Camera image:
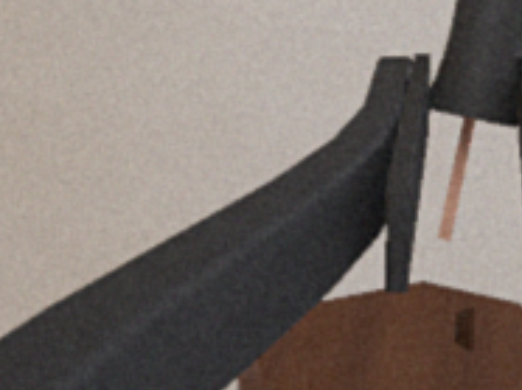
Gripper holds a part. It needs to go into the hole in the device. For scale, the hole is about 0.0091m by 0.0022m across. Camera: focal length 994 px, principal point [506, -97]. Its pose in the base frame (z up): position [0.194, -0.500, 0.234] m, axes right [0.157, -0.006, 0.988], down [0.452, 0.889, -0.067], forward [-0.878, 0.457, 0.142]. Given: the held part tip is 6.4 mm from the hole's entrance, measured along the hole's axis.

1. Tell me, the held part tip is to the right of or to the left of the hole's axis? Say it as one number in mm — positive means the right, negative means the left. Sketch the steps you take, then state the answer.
Tip at [444, 236], hole at [464, 327]
Gap along the axis ≈ 6.4 mm
Pushed straight in, it lands at [443, 287]
Its miss has a component of 22.2 px to the left
Scale that way ≈ 8.71 px/mm
Offset = 22.2 / 8.71 = 2.5 mm
=> -2.5

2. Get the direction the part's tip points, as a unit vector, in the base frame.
[0.60, 0.74, -0.30]

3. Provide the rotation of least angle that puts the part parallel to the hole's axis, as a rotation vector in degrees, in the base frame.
[14, -3, 19]

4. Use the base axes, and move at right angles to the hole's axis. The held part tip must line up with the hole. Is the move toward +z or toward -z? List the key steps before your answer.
Move to the right ≈ 2.6 mm, along [0.13, 0.03, 0.99]
Move away from the viewer ≈ -8.5 mm, along [-0.94, 0.33, 0.11]
z: 2.6 × 0.99 + -8.5 × 0.11 = 1.6 mm
=> +z

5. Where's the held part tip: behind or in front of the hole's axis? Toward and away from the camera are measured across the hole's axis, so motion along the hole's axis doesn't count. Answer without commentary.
Behind

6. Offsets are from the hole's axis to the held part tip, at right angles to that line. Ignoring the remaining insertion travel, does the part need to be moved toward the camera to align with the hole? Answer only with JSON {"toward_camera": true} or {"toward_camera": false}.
{"toward_camera": true}

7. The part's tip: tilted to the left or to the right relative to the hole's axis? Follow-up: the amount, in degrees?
11° left

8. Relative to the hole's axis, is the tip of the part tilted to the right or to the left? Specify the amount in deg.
11° left

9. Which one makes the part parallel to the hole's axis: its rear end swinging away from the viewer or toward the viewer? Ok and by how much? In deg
21° toward

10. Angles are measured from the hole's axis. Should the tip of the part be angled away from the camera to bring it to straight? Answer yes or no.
yes

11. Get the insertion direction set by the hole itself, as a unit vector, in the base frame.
[0.32, 0.94, -0.07]

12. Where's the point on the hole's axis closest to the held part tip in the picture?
[466, 273]
